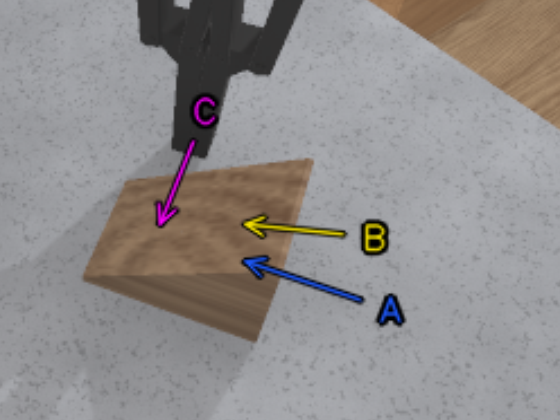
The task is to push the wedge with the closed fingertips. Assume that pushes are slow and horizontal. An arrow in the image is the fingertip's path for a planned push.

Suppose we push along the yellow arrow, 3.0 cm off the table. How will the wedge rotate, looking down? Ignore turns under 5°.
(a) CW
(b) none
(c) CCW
b
